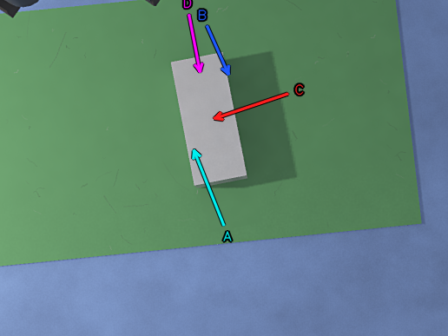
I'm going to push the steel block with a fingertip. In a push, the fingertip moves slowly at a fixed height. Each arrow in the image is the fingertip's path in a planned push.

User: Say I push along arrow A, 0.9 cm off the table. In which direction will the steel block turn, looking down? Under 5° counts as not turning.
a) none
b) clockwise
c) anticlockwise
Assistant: b
